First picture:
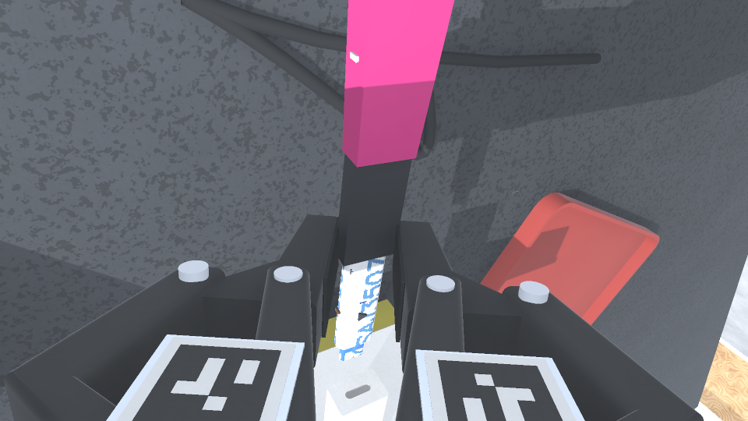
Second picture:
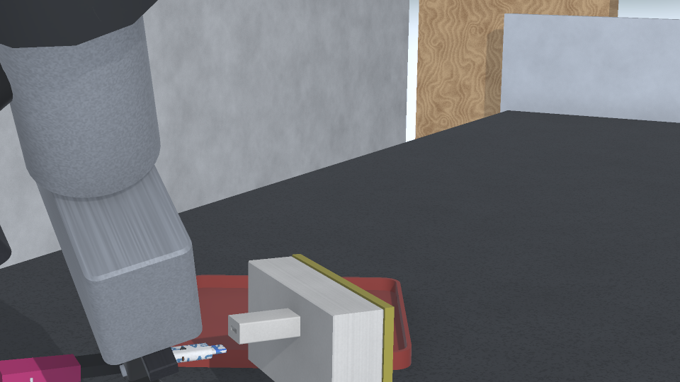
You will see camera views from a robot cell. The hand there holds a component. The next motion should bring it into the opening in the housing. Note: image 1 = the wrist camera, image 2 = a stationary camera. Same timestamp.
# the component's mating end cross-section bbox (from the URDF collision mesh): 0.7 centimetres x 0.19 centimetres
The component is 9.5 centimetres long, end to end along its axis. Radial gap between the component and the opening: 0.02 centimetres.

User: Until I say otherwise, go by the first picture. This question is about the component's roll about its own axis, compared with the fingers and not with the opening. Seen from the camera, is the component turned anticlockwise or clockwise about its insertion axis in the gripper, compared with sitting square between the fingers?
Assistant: Anticlockwise
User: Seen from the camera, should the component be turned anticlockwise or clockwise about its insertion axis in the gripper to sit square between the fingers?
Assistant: Clockwise
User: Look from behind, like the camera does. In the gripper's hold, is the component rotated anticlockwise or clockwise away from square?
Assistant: It's rotated anticlockwise by 29 degrees.
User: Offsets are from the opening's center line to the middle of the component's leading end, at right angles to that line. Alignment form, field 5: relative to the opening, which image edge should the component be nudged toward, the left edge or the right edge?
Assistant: Right edge
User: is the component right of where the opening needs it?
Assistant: no
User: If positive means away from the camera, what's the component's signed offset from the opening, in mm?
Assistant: +8.1 mm
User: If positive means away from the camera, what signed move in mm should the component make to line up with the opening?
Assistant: -8.1 mm
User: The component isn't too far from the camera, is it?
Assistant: Yes, it is.
